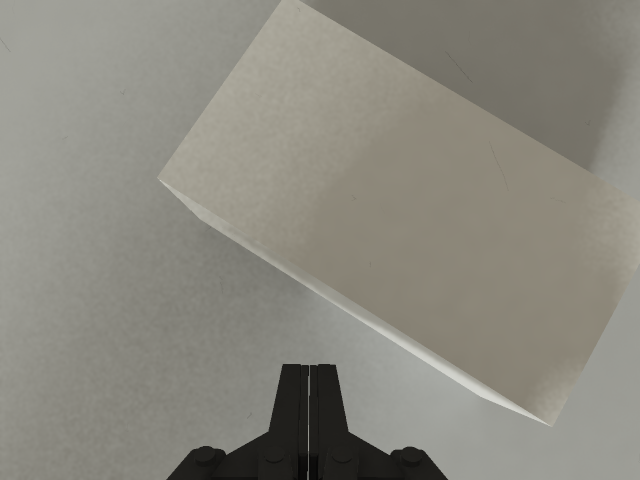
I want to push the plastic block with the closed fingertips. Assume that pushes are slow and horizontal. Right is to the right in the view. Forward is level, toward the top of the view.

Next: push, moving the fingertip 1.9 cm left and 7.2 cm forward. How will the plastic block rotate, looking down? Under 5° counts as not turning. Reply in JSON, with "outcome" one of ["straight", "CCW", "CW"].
{"outcome": "CW"}

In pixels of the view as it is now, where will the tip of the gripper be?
[248, 141]

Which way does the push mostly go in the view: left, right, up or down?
up

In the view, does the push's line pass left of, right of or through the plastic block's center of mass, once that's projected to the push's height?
Left of it

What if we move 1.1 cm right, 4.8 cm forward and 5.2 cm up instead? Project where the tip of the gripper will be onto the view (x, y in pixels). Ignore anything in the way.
[363, 169]

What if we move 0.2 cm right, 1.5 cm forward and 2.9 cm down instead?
[315, 328]
